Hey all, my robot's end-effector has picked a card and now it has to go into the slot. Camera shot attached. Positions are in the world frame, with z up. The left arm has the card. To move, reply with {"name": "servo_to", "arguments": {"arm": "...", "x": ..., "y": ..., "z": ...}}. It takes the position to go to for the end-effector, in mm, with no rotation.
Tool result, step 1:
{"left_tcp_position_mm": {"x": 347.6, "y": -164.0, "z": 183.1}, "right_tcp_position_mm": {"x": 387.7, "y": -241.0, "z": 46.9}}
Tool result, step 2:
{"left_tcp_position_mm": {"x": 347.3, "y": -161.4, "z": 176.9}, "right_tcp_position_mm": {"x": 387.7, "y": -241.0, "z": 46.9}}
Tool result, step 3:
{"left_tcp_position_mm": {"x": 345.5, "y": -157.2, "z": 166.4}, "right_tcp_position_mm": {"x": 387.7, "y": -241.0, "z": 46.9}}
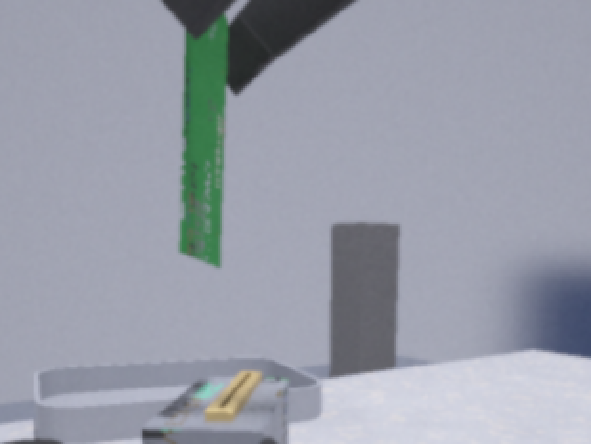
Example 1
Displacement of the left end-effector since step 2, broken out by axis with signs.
{"x": -1.8, "y": 4.2, "z": -10.5}
